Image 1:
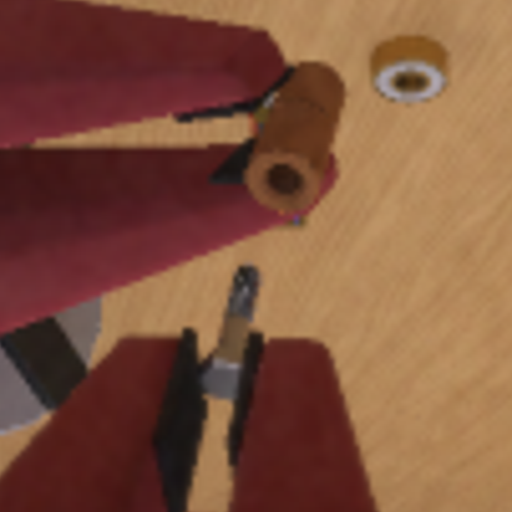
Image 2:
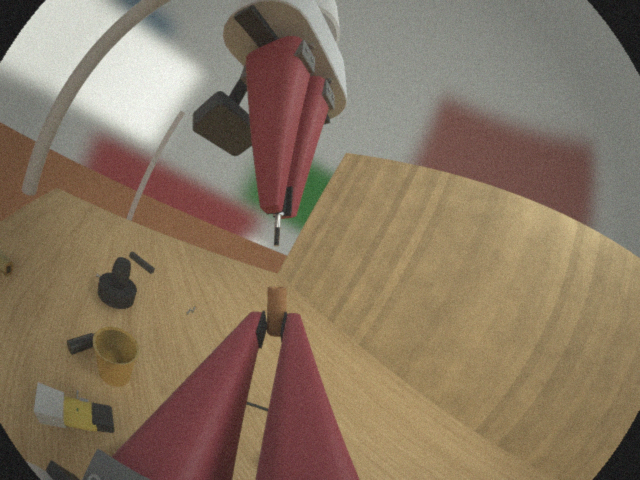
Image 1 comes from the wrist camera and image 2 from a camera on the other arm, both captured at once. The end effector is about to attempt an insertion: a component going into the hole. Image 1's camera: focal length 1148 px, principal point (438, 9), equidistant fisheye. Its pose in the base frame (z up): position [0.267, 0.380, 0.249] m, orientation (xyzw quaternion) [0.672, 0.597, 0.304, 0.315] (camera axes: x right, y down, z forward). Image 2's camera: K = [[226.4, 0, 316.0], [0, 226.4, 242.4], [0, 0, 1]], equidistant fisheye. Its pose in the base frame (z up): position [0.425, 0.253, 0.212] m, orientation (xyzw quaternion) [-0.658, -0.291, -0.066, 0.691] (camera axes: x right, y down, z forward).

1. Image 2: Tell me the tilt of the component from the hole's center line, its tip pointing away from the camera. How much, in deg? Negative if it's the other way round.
-5
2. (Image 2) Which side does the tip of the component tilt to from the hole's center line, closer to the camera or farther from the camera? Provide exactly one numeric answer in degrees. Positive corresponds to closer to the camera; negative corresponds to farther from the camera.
5
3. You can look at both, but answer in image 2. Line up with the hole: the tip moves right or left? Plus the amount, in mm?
Right, 1.0 mm
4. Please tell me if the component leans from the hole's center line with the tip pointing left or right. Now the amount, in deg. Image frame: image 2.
0°
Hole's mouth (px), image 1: (282, 182)
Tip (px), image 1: (248, 274)
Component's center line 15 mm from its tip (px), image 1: (228, 363)
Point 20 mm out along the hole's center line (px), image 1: (249, 283)
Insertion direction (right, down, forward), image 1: [0.07, -0.41, 0.91]
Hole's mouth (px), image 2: (277, 287)
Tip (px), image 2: (276, 246)
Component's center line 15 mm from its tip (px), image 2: (278, 216)
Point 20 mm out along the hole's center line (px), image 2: (278, 246)
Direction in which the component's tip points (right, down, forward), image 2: [-0.02, 0.99, -0.16]
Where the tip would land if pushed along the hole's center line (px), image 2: (275, 287)
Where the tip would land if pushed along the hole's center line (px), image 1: (282, 173)
